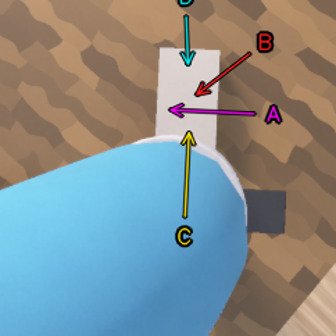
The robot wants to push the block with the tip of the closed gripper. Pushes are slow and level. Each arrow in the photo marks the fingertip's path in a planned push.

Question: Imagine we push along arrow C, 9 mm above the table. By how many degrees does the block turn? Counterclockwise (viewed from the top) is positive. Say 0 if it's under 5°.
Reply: 0
